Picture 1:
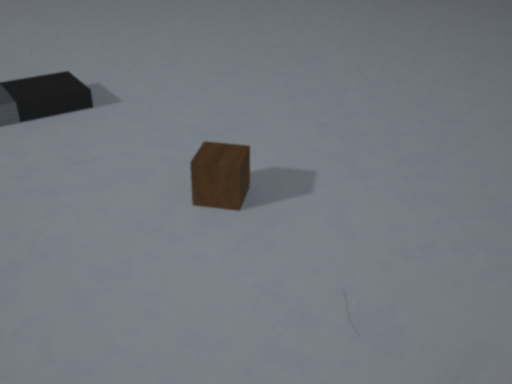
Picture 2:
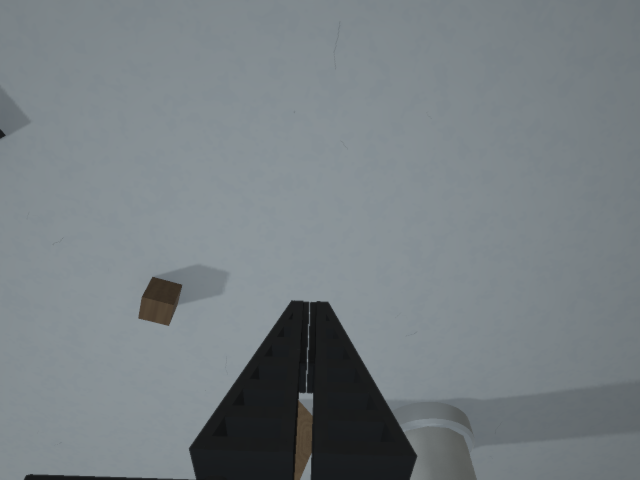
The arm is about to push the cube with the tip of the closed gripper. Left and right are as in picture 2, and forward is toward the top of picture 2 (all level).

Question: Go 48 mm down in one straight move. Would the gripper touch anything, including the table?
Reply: No.
